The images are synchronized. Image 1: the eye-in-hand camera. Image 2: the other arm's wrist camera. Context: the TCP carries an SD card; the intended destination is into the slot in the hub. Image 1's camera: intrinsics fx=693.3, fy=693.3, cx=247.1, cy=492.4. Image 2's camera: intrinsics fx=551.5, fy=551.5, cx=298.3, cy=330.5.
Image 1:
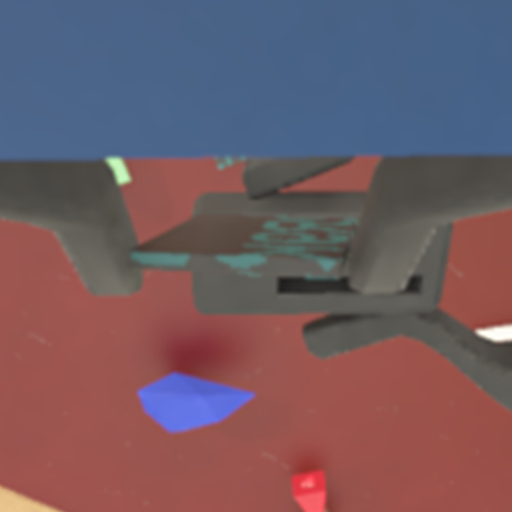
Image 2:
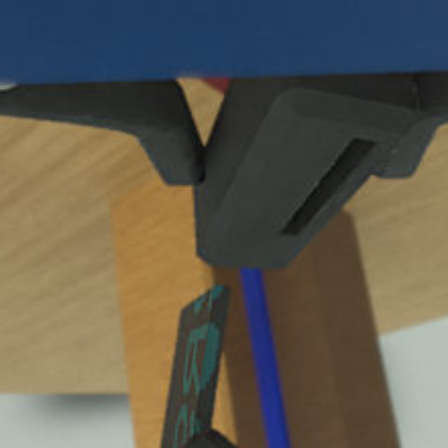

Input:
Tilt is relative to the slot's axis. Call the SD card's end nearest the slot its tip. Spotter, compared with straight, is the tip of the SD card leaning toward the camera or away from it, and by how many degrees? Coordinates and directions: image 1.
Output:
Away from the camera, 12°
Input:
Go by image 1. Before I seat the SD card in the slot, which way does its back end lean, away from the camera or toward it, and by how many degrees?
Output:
Toward the camera, by 12 degrees.
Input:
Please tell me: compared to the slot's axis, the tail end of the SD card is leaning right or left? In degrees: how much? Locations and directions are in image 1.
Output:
8° left
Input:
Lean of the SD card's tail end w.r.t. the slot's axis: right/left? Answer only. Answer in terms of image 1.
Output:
left
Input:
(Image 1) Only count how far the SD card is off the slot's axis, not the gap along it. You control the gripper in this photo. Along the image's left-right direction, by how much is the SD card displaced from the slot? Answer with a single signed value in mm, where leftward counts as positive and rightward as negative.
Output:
+9 mm
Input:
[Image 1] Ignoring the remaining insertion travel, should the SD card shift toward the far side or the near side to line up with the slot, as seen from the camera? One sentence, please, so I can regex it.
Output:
It should shift toward the far side.
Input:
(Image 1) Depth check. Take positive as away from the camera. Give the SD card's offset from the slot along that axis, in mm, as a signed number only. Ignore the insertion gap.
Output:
-17
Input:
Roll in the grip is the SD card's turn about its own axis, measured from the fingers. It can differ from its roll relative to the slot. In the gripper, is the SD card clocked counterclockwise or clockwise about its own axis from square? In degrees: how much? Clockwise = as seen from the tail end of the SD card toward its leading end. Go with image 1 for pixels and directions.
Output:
1° clockwise
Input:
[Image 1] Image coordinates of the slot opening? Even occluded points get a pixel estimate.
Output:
[350, 285]
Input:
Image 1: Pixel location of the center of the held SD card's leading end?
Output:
[276, 223]
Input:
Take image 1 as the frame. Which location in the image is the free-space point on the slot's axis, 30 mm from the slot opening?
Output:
[376, 365]
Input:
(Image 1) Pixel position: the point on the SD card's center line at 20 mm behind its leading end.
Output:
[251, 246]
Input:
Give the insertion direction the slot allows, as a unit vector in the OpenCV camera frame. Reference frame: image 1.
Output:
[-0.01, -0.61, 0.79]
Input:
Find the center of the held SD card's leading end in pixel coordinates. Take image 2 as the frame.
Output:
[202, 298]
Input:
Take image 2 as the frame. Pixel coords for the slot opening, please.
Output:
[322, 196]
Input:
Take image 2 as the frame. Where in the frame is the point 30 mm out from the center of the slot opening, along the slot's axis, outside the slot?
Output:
[348, 422]
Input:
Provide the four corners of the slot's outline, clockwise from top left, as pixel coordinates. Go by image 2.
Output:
[354, 140], [379, 144], [298, 237], [279, 236]
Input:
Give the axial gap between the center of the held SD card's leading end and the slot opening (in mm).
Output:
10
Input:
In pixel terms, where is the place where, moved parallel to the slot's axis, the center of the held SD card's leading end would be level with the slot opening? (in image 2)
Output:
[199, 232]
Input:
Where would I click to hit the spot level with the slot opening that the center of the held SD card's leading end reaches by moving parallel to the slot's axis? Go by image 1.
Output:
[273, 204]
